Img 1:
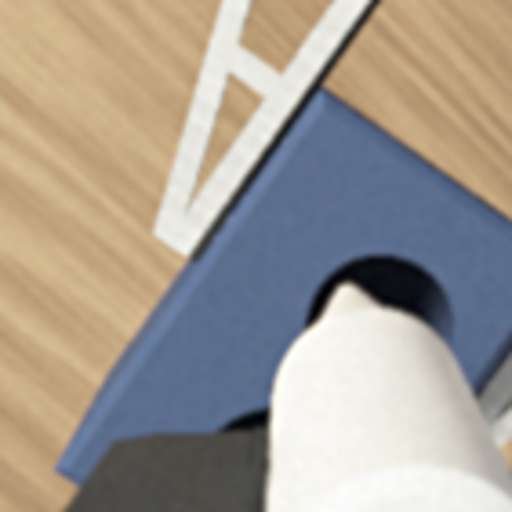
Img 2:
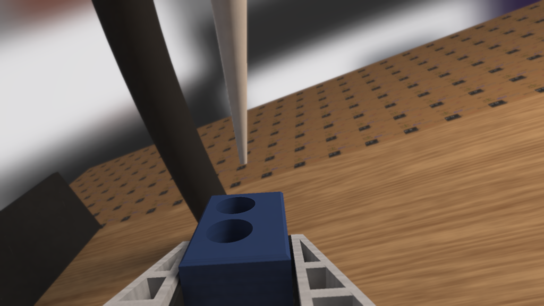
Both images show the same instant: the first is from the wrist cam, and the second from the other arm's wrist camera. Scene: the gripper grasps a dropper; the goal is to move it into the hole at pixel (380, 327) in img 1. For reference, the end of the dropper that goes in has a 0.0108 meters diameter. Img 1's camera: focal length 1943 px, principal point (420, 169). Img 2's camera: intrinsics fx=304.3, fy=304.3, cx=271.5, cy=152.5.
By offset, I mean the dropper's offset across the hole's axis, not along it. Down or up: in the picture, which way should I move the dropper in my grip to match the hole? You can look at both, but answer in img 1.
down
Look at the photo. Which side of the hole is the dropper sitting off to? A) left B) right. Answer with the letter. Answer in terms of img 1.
A
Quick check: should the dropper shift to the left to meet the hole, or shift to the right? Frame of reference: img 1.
It should shift to the right.
